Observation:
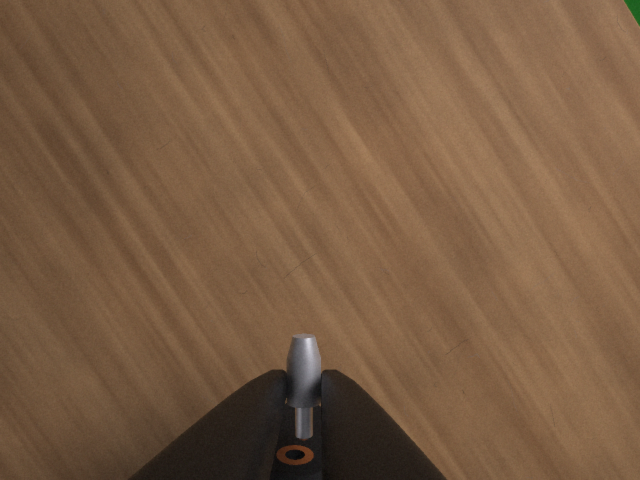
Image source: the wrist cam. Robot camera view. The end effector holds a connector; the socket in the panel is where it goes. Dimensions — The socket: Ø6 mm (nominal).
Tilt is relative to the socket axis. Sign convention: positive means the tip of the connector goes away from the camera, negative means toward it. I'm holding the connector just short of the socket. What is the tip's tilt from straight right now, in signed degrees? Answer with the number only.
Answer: -3
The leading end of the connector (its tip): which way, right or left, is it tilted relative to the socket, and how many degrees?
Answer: Right, 2°
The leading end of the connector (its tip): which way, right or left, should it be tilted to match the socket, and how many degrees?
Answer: Left, 2°
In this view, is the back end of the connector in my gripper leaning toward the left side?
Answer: Yes
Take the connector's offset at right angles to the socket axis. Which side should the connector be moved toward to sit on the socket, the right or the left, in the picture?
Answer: left
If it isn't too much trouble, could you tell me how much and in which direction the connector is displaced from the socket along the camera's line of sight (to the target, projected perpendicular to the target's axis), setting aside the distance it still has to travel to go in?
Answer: 3.1 mm away from the camera
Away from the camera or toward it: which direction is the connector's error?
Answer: Away from the camera.
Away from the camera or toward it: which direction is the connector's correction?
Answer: Toward the camera.
